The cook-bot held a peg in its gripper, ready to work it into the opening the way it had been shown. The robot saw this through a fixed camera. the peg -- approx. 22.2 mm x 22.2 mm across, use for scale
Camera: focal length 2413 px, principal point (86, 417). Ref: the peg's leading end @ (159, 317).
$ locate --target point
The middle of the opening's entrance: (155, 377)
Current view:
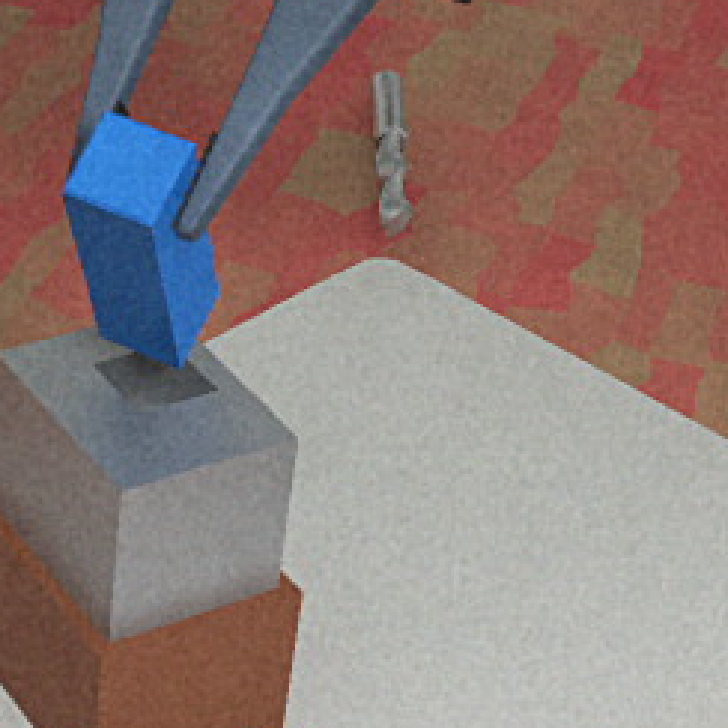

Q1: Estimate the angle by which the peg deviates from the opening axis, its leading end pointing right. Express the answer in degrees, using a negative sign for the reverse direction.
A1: +7
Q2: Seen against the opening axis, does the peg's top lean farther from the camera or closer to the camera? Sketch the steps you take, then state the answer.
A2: If it were straight, the peg would be seen about 57° from end-on
It's seen about 25° from end-on
Its top leans 57 - 25 = 32° closer to the camera, so its leading end points farther from the camera
So: Closer
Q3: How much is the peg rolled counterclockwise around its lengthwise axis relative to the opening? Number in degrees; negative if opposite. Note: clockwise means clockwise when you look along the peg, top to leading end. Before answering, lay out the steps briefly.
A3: Across its leading end, its midline runs from (123, 302) to (196, 332)
Matched to the opening, that would run from (138, 286) to (181, 348)
So it's rolled about 33° counterclockwise
So: +33
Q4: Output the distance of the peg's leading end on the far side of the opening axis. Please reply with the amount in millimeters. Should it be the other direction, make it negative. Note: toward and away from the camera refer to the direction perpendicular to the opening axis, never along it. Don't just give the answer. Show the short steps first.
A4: Leading end at (159, 317), opening at (155, 377)
Gap along the axis ≈ 11.0 mm
Pushed straight in, it lands at (156, 353)
Its miss has a component of 23.4 px farther from the camera
Scale that way ≈ 2.26 px/mm
Offset = 23.4 / 2.26 = 10.4 mm
So: +10.4
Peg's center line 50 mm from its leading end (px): (140, 226)
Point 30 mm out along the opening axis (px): (164, 275)
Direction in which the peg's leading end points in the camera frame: [0.12, 0.38, 0.92]
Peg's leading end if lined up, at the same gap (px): (158, 340)
